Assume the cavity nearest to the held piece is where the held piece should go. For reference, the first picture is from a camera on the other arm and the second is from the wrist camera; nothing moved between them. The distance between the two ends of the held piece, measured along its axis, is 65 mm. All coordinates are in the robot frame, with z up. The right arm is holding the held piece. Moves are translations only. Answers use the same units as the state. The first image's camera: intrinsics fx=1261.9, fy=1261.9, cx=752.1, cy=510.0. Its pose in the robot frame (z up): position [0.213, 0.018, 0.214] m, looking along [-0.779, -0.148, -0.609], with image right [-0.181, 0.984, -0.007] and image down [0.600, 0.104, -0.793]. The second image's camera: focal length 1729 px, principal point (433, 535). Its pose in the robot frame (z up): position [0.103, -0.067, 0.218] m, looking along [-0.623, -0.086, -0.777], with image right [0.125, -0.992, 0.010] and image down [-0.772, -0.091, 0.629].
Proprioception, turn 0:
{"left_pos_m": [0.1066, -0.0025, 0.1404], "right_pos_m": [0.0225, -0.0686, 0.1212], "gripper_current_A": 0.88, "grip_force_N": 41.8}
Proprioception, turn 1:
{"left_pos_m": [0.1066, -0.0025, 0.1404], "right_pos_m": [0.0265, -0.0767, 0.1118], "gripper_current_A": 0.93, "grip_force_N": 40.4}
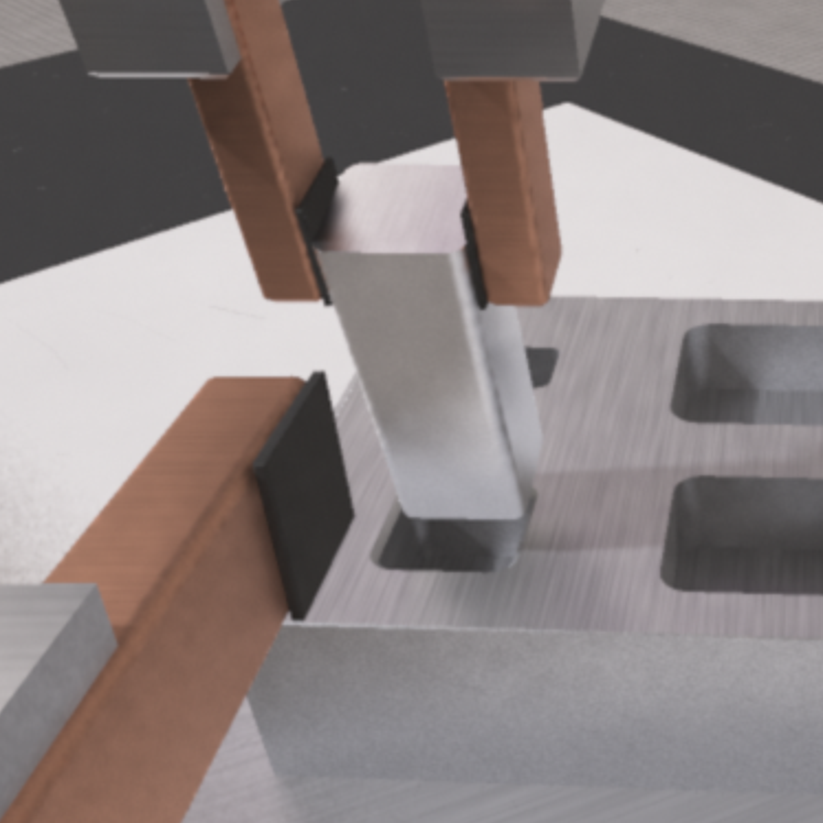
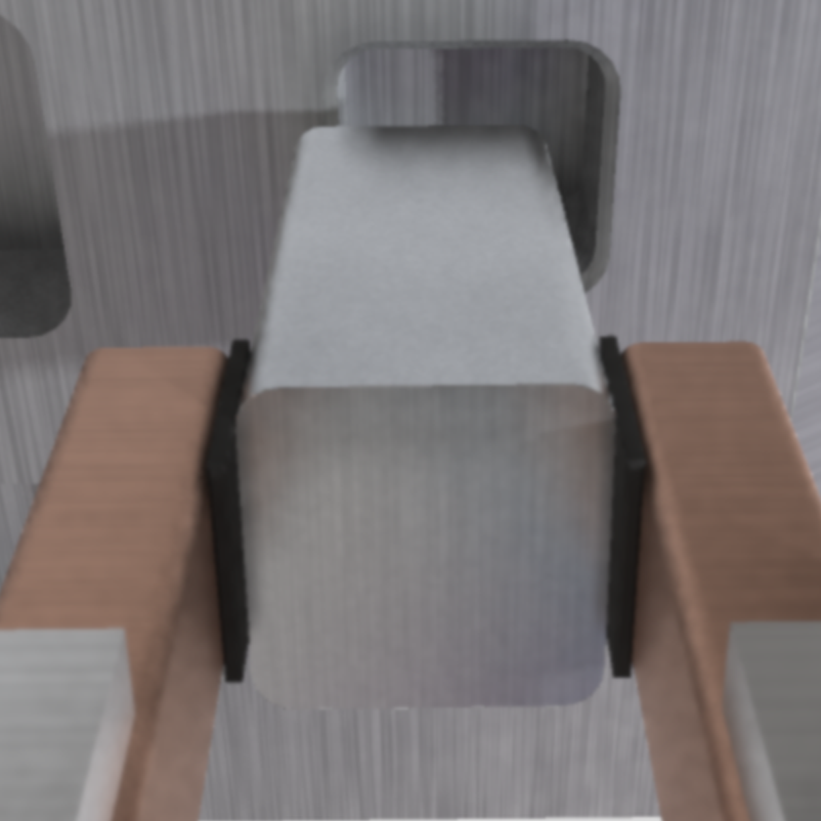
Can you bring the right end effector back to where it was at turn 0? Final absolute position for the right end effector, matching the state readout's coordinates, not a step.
[0.0225, -0.0686, 0.1212]

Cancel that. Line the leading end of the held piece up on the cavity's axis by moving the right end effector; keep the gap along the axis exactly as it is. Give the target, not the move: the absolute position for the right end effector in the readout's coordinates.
[0.0285, -0.0819, 0.1118]
